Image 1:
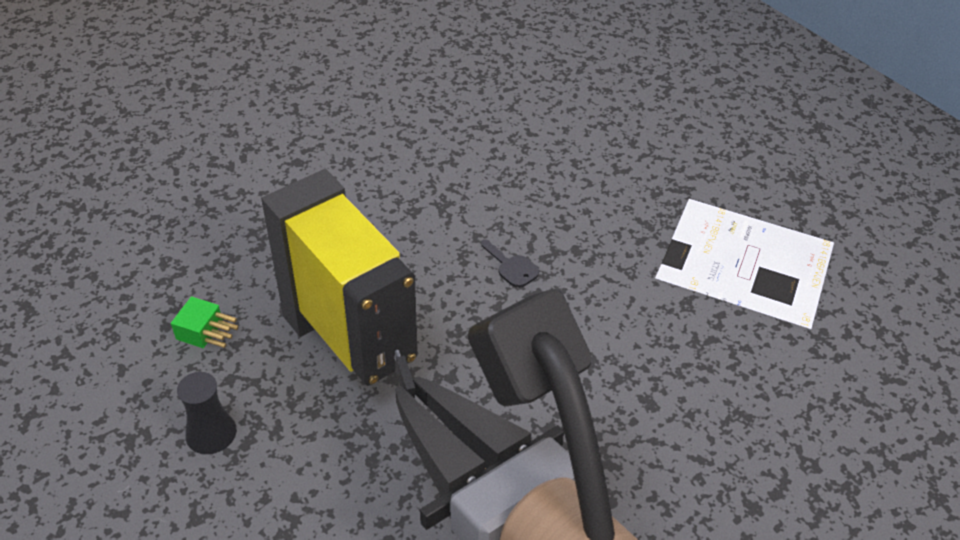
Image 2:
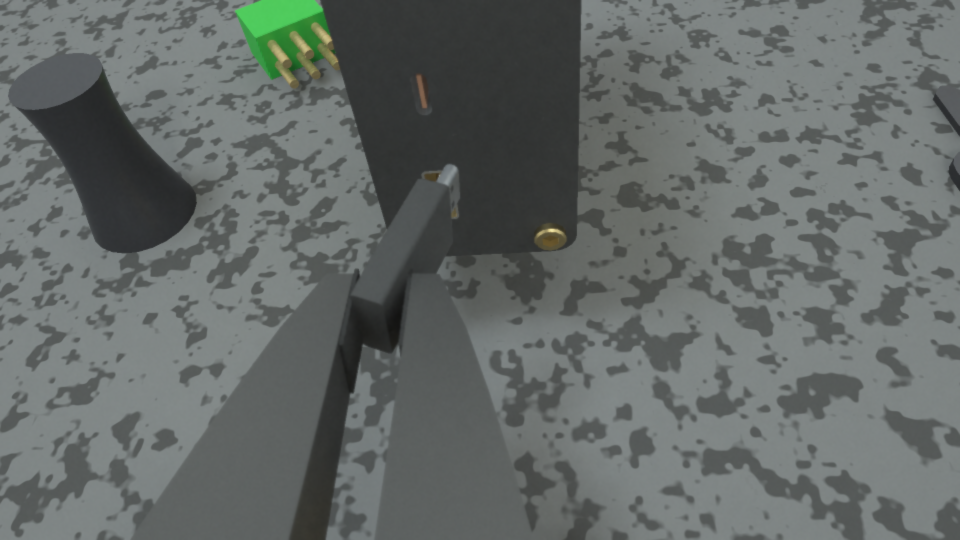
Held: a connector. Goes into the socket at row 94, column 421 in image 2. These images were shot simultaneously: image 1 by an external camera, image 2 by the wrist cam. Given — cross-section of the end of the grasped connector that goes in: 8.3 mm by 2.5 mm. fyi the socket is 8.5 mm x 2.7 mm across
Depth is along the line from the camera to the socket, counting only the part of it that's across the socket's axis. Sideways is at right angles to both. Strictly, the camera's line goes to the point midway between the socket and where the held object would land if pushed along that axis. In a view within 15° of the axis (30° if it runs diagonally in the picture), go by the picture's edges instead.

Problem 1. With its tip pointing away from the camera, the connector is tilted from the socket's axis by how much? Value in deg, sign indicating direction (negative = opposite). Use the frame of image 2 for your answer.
-2.7
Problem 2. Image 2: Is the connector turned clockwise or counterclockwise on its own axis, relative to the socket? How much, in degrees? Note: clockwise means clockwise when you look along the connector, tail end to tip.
Clockwise, 4.5°
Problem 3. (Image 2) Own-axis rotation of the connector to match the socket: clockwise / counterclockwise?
Counterclockwise
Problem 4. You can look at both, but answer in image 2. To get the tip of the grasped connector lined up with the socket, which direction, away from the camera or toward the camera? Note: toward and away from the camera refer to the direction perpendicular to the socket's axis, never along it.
Toward
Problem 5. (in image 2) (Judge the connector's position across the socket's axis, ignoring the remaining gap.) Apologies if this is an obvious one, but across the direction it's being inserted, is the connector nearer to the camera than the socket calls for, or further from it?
further
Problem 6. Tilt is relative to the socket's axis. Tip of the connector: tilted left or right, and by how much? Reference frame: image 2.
Right by 19.5°
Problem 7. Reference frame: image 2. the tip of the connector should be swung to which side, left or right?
left
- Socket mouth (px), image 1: [379, 335]
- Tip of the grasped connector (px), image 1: [396, 354]
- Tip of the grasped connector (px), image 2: [453, 181]
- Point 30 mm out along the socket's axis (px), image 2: [407, 226]
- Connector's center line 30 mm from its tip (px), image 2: [375, 319]
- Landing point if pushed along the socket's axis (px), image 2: [455, 139]
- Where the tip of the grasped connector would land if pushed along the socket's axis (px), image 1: [386, 342]
